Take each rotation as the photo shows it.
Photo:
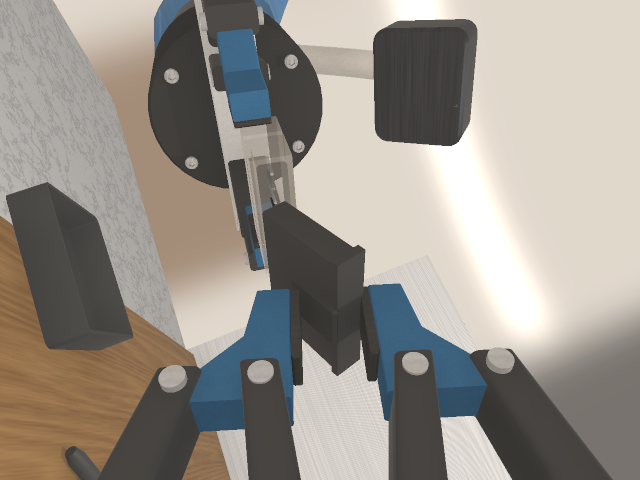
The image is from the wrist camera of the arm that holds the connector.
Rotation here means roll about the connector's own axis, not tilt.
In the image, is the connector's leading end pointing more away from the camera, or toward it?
Away

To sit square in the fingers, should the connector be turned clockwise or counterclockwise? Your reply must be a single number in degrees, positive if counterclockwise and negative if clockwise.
0

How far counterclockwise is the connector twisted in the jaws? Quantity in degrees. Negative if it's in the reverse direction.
0
